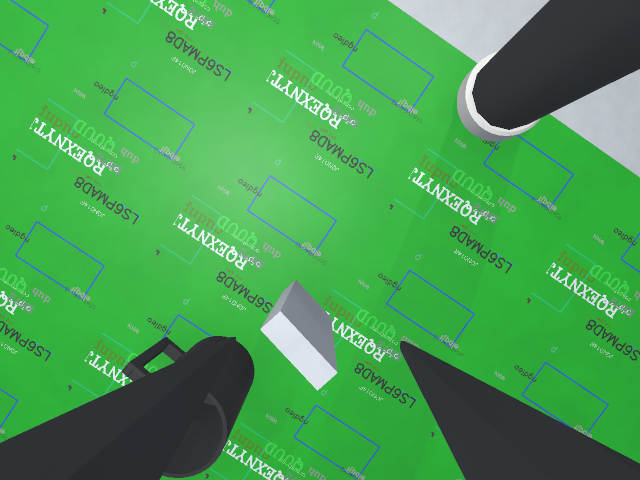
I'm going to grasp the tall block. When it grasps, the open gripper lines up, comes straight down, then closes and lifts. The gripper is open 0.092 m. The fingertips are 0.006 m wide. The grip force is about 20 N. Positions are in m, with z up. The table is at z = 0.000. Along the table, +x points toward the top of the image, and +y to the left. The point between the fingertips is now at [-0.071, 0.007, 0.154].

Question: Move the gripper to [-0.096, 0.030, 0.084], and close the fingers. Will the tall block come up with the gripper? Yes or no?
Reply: Yes
